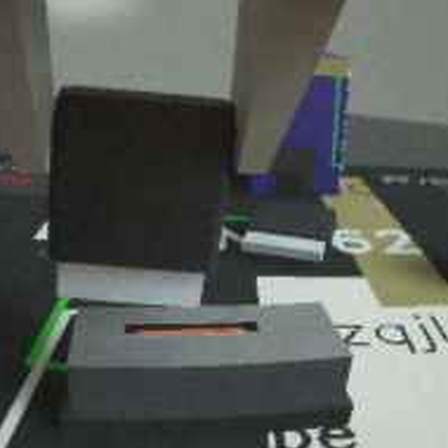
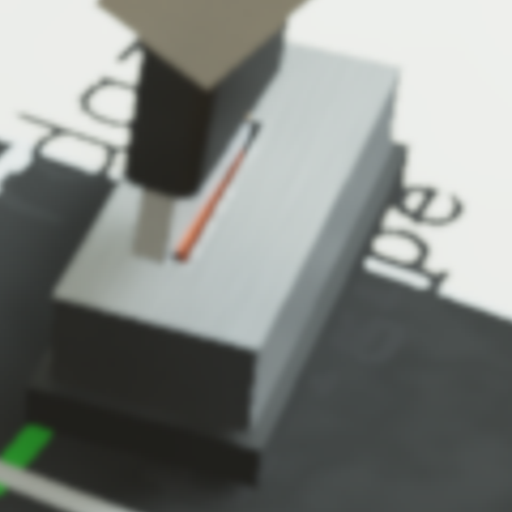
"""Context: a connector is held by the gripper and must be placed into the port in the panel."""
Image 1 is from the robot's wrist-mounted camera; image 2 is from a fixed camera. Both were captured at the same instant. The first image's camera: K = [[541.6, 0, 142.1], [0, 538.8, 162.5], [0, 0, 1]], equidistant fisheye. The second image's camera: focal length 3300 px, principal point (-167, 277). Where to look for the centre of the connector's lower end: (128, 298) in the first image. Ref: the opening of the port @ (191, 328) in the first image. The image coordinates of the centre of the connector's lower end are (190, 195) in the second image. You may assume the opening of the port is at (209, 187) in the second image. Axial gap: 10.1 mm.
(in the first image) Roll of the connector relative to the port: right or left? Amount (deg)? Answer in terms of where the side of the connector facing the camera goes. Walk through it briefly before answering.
Across its bottom, its midline runs from (58, 291) to (198, 303)
Matched to the port, that would run from (58, 292) to (198, 302)
So it's rolled about 1° left
So: 1° left
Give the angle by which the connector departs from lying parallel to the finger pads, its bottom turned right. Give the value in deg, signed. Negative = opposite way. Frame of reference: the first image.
-5
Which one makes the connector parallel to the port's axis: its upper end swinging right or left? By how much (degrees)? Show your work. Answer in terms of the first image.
Bottom at (128, 298)
30 mm back along its center line: (139, 180)
If it were straight, that would be at (127, 178)
The difference has a component of 12.5 px right
At about 4.6 px/mm, that's 12.5 / 4.6 = 2.7 mm
Its upper end leans asin(2.7 / 30) = 5° that way, so its bottom points left
So: 5° left
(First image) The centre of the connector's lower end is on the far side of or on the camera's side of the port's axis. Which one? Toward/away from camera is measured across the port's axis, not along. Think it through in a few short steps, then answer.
The first image: bottom at (128, 298), port at (191, 328)
The second image: bottom at (190, 195), port at (209, 187)
Let g be the gap along the axis, d the offset away from the first image's camera, and s the offset to the right in the first image
s ≈ -15.6 mm
In the first image it looks 6.6 mm out along the axis: 0.84 g + 0.53 d + 0.04 s = 6.6
In the second image it looks -2.3 mm across the axis (right is positive): -0.95 d + 0.31 s = -2.3
Solving: g = 10.3 mm, d = -2.7 mm
So: camera's side
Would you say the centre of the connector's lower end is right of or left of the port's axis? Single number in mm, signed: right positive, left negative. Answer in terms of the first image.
-15.6
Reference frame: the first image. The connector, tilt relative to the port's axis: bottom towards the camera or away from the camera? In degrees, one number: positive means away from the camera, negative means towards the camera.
3
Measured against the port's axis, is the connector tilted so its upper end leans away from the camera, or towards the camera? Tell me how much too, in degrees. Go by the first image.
3° towards
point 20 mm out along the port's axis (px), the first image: (194, 257)
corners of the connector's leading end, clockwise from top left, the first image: (59, 287), (197, 298), (198, 308), (56, 296)
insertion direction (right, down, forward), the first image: [0.00, 0.97, 0.26]
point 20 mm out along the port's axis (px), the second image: (220, 63)
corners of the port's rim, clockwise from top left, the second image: (230, 114), (265, 122), (186, 265), (149, 256)
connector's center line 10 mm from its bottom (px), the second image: (201, 129)
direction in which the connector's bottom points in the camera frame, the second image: [-0.08, 0.82, 0.57]
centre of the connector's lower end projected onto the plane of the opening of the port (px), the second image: (185, 258)
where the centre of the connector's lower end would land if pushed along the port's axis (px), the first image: (128, 333)
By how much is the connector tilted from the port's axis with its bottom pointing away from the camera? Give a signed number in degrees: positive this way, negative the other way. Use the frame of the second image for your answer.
-4
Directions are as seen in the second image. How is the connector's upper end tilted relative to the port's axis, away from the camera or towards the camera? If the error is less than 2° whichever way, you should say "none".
away
